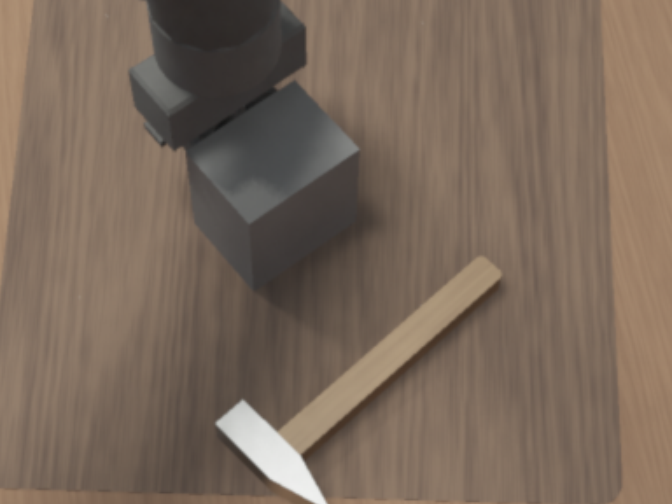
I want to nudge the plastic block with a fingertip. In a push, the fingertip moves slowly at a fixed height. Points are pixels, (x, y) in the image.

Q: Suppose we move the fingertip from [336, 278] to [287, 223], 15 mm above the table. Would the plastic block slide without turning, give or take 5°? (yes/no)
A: yes
